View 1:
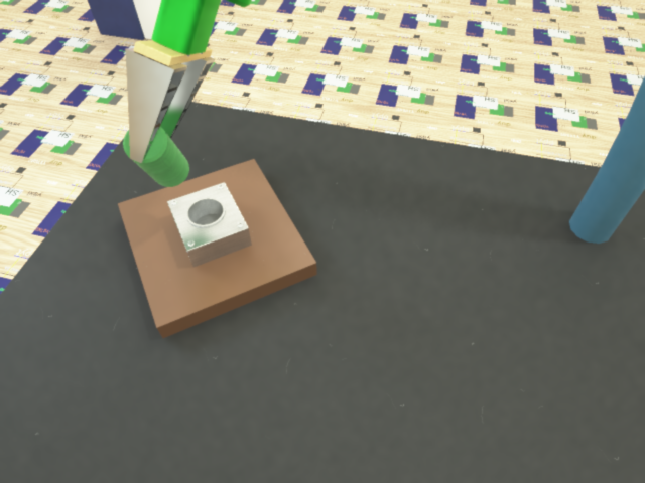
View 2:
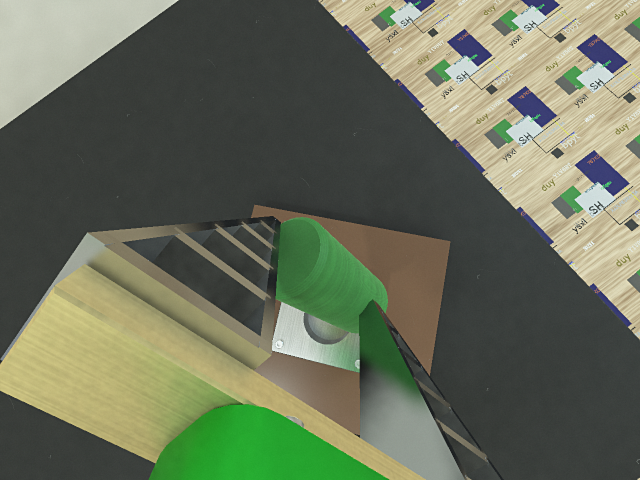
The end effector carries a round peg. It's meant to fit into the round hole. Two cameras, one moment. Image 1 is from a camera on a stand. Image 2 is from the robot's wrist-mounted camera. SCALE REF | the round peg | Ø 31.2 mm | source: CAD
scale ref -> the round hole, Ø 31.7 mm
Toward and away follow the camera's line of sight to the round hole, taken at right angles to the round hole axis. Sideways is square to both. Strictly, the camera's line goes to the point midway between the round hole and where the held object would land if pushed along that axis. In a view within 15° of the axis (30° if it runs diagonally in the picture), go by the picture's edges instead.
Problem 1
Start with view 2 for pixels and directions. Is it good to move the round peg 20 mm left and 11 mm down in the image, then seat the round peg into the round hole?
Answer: No. Tilt the round peg's tail end 23° right and 16° down in the image, pivoting on its tip. Then make that move, and push it straight in.
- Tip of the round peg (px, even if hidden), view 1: (171, 170)
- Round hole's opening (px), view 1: (205, 211)
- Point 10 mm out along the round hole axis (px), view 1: (203, 204)
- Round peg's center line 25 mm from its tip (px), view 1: (162, 160)
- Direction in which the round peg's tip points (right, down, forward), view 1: [-0.03, 0.16, 0.99]
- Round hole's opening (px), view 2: (327, 319)
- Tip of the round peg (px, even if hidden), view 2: (359, 303)
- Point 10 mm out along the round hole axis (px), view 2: (326, 320)
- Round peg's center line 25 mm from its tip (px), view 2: (338, 288)
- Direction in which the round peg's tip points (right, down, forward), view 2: [0.48, 0.41, 0.77]
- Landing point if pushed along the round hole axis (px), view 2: (358, 301)
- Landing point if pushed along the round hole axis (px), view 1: (183, 204)
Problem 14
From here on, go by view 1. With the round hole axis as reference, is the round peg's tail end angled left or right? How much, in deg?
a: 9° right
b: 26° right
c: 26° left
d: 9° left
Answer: d
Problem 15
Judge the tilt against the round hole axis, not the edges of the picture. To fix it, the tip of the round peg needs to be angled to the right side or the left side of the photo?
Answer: It needs to be angled to the left side.
